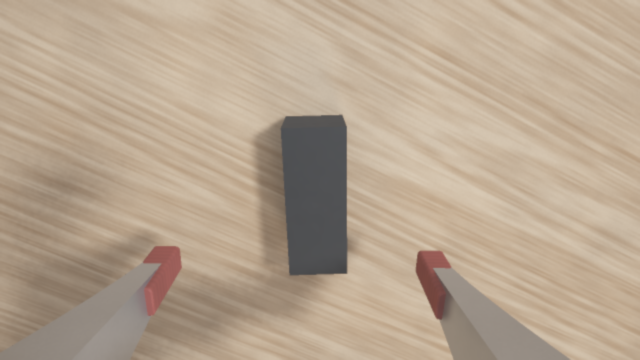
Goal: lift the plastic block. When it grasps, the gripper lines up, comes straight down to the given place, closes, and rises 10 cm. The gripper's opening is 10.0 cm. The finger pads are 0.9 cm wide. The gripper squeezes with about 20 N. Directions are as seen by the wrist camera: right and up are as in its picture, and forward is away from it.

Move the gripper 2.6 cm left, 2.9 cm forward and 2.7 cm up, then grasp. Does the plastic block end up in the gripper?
Yes.

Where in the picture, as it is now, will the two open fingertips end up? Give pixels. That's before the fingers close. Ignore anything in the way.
(149, 191) and (350, 194)

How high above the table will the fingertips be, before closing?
1.7 cm
